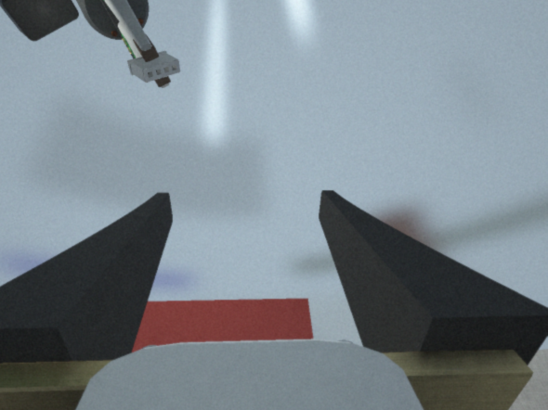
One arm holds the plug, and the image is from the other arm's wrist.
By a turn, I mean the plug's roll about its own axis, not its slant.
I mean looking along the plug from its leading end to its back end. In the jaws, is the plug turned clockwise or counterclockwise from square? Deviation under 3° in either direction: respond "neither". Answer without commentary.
Clockwise
